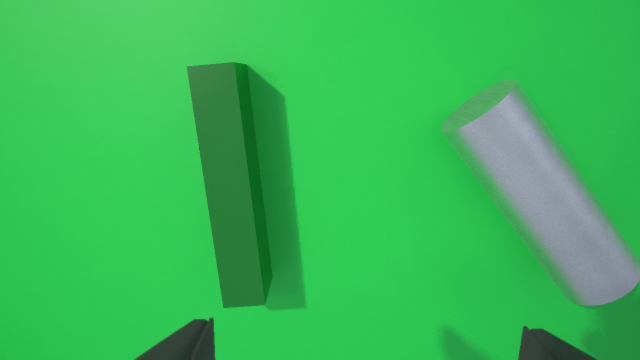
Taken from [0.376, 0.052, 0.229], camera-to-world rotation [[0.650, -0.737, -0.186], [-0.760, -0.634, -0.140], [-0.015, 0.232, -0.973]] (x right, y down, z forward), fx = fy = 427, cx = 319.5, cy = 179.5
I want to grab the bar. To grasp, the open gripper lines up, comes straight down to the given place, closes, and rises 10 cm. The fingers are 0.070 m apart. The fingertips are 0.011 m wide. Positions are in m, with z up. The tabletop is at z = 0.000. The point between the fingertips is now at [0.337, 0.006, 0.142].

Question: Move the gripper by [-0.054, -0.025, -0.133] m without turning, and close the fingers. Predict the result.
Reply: A finger hits the bar on the way in.
